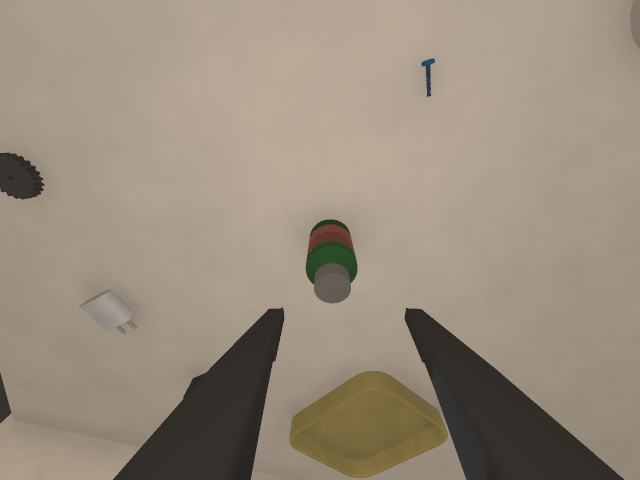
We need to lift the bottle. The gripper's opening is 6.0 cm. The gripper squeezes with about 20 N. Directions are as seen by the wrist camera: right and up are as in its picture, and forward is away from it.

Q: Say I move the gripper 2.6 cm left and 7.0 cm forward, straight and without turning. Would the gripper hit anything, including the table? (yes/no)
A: yes

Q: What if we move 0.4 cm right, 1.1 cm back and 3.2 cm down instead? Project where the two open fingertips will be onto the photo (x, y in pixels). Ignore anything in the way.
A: [288, 389] and [421, 390]

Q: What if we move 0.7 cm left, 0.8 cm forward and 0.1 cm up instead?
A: [272, 305] and [386, 305]
